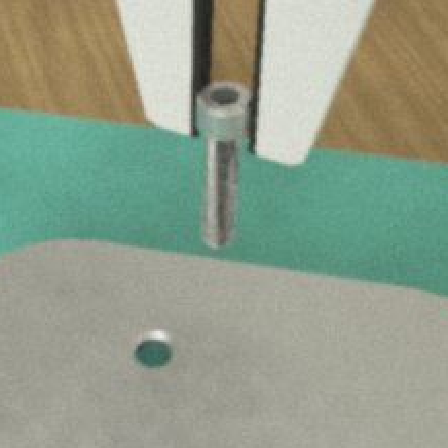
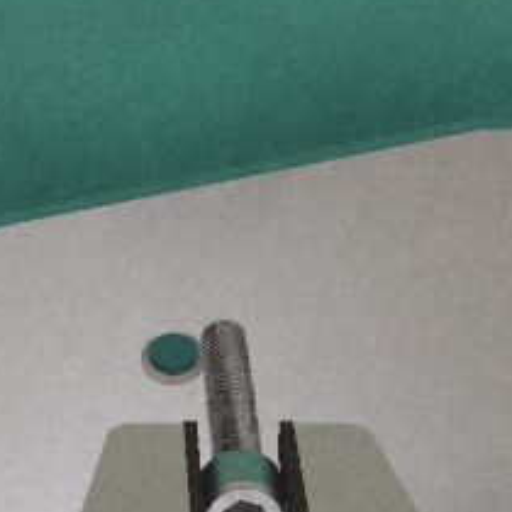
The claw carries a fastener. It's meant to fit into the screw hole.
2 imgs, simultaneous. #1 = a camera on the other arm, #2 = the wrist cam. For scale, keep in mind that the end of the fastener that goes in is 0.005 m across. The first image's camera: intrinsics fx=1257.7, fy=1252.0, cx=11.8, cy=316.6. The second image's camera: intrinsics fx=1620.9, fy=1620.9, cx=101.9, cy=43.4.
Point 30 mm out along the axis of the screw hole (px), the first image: [153, 213]
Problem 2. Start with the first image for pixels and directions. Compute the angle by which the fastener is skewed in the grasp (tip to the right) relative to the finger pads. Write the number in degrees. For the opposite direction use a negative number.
0
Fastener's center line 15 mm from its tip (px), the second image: [233, 428]
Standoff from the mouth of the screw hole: 14.9 mm
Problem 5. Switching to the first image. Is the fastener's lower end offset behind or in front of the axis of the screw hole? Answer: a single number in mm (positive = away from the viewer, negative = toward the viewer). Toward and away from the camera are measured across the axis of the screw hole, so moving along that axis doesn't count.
10.7
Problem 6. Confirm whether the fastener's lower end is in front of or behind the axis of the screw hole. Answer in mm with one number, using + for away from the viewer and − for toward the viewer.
10.7
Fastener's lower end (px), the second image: [223, 337]
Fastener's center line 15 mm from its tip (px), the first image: [221, 164]
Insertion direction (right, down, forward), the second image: [0.00, -0.42, 0.91]
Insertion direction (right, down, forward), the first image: [0.08, 0.67, 0.74]
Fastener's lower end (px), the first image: [217, 237]
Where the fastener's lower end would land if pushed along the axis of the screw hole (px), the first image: [214, 301]
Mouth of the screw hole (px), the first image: [153, 349]
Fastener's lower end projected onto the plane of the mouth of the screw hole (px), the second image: [214, 260]
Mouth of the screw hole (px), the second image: [173, 358]
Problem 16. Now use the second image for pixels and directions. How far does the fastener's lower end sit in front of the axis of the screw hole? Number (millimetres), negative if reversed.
13.1
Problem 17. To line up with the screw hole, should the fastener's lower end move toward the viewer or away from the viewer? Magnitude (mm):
Away, 13.1 mm
